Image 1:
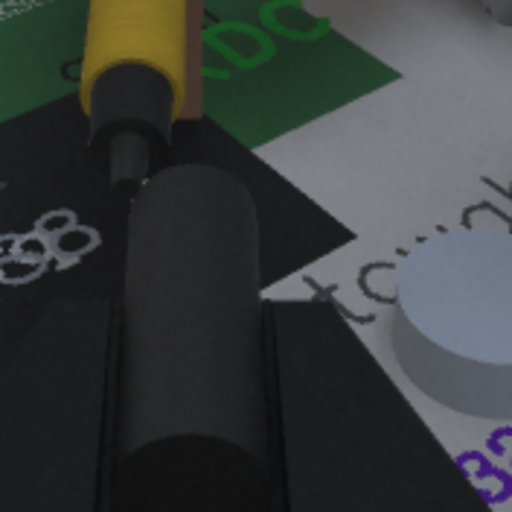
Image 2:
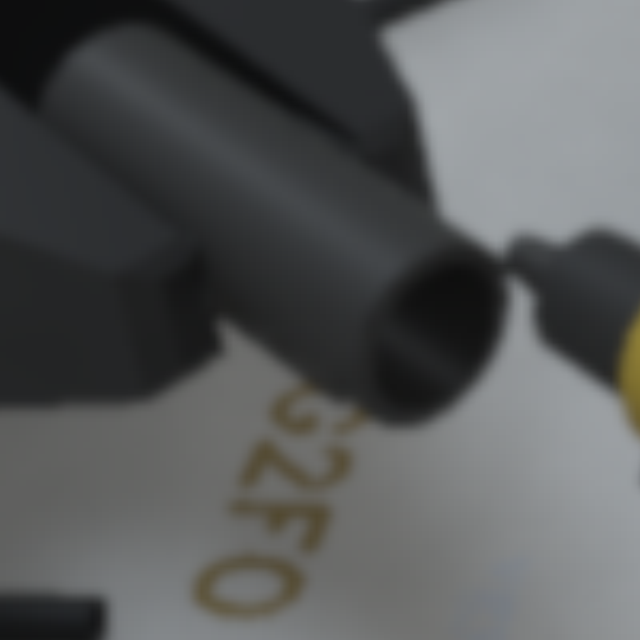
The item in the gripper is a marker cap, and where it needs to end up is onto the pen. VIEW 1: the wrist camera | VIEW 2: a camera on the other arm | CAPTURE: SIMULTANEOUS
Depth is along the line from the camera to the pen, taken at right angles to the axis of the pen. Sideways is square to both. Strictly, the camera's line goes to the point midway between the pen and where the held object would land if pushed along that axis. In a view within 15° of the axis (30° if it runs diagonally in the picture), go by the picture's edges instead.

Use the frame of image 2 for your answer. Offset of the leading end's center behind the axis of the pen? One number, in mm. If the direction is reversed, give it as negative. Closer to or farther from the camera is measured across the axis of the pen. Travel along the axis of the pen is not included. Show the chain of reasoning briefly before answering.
Image 2: leading end at (436, 336), pen at (518, 253)
Image 1: leading end at (193, 215), pen at (126, 189)
Let g be the gap along the axis, d the offset away from image 2's camera, and s the offset downward in image 2
s ≈ 7.5 mm
In image 2 it looks 2.1 mm out along the axis: 0.75 g - 0.67 d + 0.01 s = 2.1
In image 1 it looks 2.4 mm out along the axis: 0.63 g + 0.63 d + 0.45 s = 2.4
Solving: g = 0.7 mm, d = -2.2 mm
So: -2.2
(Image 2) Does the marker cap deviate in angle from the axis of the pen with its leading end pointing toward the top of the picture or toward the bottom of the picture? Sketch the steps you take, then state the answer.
Leading end at (436, 336)
30 mm back along its center line: (175, 156)
If it were straight, that would be at (177, 176)
The difference has a component of 16.8 px toward the top of the picture
At about 13.99 px/mm, that's 16.8 / 13.99 = 1.2 mm
Its tail end leans asin(1.2 / 30) = 2° that way, so its leading end points toward the bottom of the picture
So: Down
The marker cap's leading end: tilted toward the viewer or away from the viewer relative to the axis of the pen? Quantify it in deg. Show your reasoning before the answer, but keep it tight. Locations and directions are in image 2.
Leading end at (436, 336)
30 mm back along its center line: (175, 156)
If it were straight, that would be at (177, 176)
The difference has a component of 12.2 px toward the viewer
At about 10.06 px/mm, that's 12.2 / 10.06 = 1.2 mm
Its tail end leans asin(1.2 / 30) = 2° that way, so its leading end points away from the viewer
So: Away, 2 degrees
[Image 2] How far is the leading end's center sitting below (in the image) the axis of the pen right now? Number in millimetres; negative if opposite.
7.5
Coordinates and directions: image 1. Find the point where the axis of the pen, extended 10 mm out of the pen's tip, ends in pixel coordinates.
(122, 253)
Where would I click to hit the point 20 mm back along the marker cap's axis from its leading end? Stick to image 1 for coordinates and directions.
(192, 345)
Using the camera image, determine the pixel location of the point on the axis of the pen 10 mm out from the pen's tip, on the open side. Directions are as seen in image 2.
(425, 199)
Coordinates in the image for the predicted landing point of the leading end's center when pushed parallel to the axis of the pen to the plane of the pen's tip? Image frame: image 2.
(442, 340)
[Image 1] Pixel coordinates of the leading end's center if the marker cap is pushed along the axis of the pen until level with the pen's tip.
(193, 211)
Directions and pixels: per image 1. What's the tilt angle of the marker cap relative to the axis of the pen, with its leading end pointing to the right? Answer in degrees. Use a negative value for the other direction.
0
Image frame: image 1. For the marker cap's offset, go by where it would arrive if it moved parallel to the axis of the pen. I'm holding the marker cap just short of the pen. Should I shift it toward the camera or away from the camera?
I should shift it toward the camera.
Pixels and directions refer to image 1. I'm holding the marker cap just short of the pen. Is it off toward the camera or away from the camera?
It's off away from the camera.
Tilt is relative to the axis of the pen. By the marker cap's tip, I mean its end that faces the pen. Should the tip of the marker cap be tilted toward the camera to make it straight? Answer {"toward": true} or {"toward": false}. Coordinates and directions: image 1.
{"toward": true}
